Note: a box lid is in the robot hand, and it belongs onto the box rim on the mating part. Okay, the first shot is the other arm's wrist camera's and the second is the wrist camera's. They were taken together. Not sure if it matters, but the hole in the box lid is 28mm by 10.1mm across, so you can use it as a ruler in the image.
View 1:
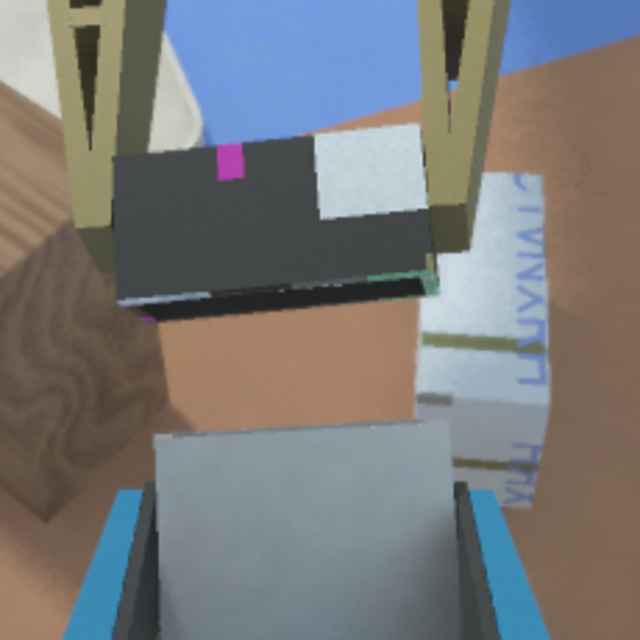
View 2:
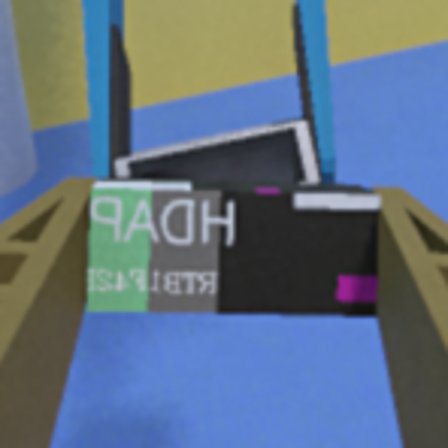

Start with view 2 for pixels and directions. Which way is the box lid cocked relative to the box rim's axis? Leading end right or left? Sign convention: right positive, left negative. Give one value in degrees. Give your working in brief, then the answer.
Leading end at [230, 234]
10 mm back along its center line: [233, 246]
If it were straight, that would be at [229, 233]
The difference has a component of 3.2 px right
At about 9.0 px/mm, that's 3.2 / 9.0 = 0.4 mm
Its tail end leans asin(0.4 / 10) = 2° that way, so its leading end points left
So: -2
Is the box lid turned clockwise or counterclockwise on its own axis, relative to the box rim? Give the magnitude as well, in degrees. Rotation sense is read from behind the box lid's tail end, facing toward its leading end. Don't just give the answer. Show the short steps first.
Across its leading end, its midline runs from [101, 231] to [357, 237]
Matched to the box rim, that would run from [104, 261] to [354, 207]
So it's rolled about 14° clockwise
So: clockwise, 14 degrees
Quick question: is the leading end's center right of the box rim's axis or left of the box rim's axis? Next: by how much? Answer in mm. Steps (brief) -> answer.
Leading end at [230, 234], box rim at [216, 171]
Gap along the axis ≈ 12.0 mm
Pushed straight on, it lands at [230, 235]
Its miss has a component of 13.6 px right
Scale that way ≈ 7.52 px/mm
Offset = 13.6 / 7.52 = 1.8 mm
So: right, 1.8 mm
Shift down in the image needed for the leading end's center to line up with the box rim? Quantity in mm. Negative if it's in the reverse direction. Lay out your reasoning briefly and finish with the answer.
Leading end at [230, 234], box rim at [216, 171]
Gap along the axis ≈ 12.0 mm
Pushed straight on, it lands at [230, 235]
Its miss has a component of 64.4 px down in the image
Scale that way ≈ 7.62 px/mm
Offset = 64.4 / 7.62 = 8.5 mm
So: -8.5
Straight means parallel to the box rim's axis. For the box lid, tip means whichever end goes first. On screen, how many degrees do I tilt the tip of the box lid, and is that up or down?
8°, down
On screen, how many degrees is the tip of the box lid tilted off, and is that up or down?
8°, up
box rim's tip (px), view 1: [298, 428]
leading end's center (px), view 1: [283, 299]
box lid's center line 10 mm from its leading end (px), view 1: [276, 202]
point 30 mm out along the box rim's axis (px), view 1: [283, 106]
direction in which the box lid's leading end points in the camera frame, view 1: [0.07, 0.94, -0.34]
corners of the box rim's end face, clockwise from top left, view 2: [114, 160], [305, 120], [319, 182], [125, 223]
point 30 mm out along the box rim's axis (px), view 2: [212, 150]
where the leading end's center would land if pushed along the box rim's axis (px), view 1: [289, 424]
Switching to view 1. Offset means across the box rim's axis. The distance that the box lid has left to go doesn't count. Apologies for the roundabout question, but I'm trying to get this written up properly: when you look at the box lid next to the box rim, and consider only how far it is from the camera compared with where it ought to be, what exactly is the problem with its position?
It's too far from the camera
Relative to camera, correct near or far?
Near
